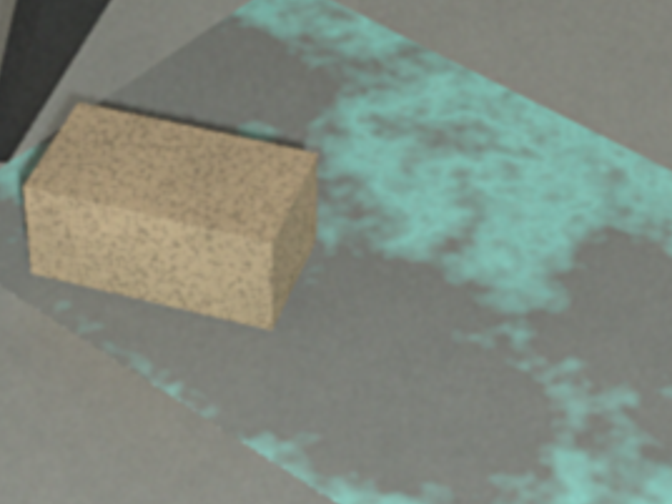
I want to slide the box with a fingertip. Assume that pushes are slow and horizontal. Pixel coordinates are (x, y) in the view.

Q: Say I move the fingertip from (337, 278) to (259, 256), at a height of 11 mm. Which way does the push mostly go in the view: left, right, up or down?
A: left

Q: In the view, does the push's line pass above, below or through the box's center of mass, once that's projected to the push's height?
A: Through it

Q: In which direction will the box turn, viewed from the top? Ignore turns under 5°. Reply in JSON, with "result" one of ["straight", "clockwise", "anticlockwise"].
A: {"result": "straight"}
